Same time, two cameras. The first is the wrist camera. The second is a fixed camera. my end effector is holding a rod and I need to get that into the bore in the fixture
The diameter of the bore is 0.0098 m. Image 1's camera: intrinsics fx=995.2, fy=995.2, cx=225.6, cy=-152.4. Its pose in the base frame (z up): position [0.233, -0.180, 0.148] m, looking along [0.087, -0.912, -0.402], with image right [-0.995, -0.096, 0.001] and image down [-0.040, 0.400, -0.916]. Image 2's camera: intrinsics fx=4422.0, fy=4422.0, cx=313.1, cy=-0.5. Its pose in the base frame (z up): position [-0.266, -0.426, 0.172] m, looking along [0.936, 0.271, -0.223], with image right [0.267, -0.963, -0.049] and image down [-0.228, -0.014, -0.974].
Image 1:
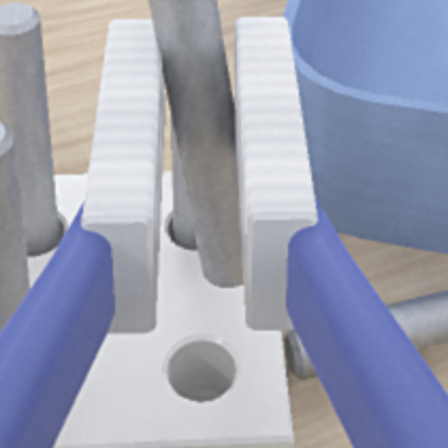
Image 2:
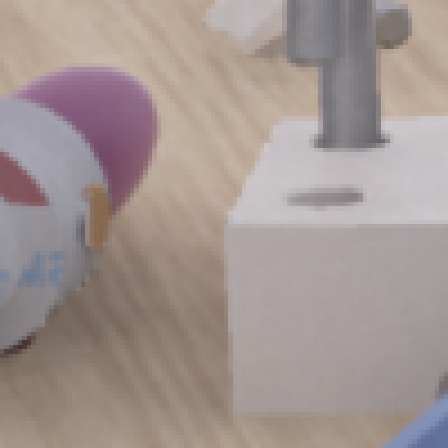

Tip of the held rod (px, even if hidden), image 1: (232, 269)
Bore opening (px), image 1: (201, 367)
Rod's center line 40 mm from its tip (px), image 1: (186, 19)
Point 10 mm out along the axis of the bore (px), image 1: (200, 315)
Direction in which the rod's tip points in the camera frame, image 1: [0.14, 0.91, 0.39]
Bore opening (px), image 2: (326, 195)
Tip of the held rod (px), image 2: (317, 64)
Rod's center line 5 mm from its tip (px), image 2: (316, 23)
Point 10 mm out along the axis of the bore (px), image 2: (322, 117)
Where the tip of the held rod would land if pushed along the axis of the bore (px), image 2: (324, 204)
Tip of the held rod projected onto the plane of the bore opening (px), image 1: (231, 364)
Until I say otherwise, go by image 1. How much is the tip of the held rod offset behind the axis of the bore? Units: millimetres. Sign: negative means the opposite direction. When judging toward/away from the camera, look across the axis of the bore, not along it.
0.4
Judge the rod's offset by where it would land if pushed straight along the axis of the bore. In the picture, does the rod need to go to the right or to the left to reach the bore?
It needs to go to the left.
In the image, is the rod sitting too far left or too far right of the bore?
Right
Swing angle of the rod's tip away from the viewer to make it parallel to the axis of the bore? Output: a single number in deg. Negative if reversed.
1
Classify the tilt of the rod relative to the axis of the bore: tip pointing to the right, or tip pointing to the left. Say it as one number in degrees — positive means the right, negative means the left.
8
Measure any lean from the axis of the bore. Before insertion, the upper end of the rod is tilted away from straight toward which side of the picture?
Left
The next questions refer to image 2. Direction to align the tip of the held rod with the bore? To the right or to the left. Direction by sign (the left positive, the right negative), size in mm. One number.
-0.3
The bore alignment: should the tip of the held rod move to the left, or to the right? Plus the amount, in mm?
Right, 0.3 mm
